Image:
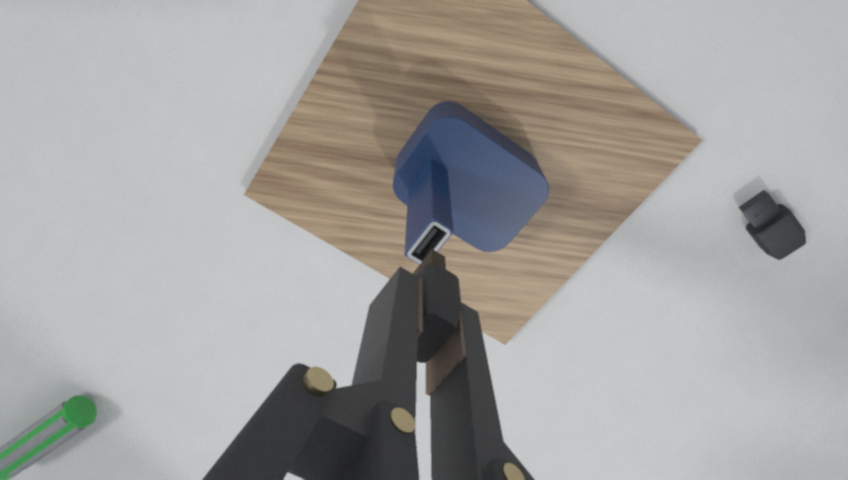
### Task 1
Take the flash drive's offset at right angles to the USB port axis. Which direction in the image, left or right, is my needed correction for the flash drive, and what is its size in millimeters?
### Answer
Right, 1 mm

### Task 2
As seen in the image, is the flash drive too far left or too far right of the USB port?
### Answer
Too far left

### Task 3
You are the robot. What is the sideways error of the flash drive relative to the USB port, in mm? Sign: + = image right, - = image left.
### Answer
-1 mm
